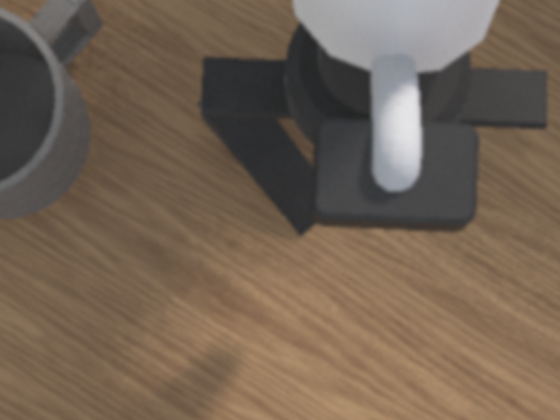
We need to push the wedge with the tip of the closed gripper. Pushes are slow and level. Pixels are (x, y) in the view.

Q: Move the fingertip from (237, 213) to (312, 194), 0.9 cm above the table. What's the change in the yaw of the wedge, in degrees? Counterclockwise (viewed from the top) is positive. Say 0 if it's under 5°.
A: 25

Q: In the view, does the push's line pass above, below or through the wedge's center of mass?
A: Below it

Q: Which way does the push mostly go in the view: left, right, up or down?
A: right
